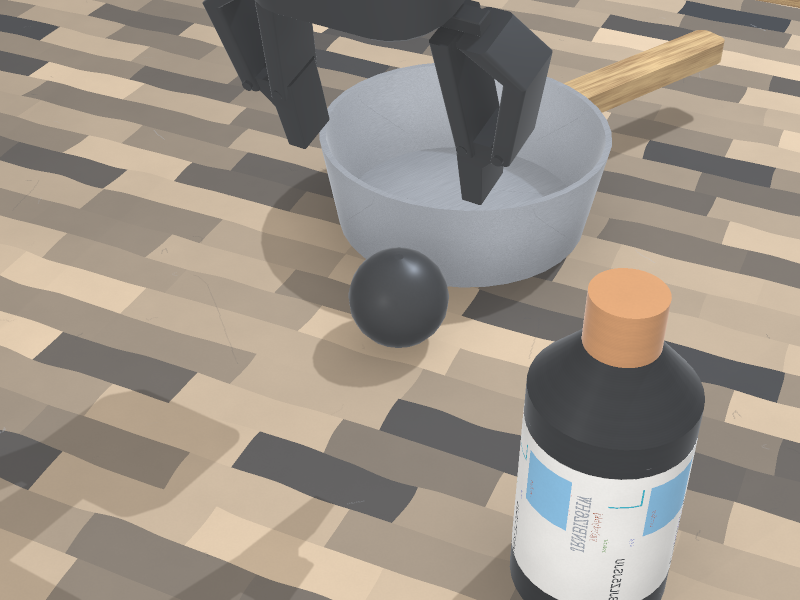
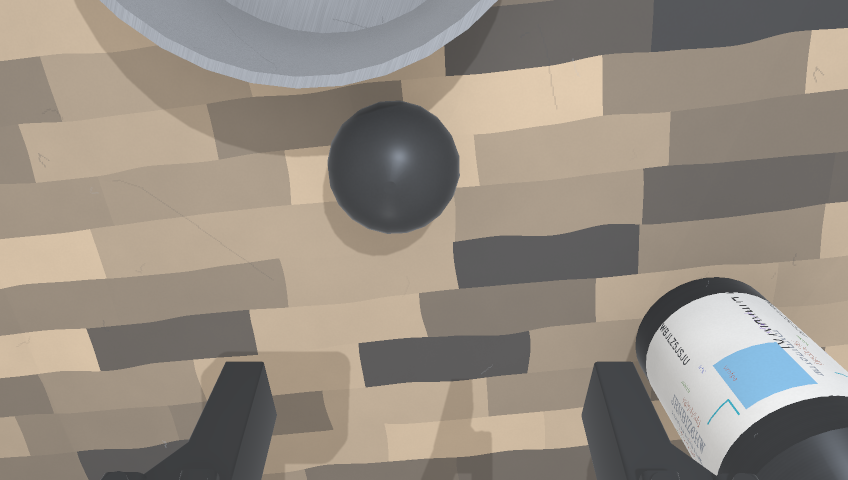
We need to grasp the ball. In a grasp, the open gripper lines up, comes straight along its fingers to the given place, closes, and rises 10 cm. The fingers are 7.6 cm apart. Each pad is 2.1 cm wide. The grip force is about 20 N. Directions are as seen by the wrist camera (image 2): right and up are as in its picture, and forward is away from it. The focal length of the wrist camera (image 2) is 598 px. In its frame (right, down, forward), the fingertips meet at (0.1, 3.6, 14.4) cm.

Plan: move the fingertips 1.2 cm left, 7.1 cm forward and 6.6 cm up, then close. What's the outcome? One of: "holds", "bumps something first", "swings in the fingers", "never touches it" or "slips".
holds

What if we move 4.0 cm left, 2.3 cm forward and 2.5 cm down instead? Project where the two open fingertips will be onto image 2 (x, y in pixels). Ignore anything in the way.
(148, 459) and (420, 459)

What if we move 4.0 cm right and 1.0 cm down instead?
(438, 433) and (755, 433)
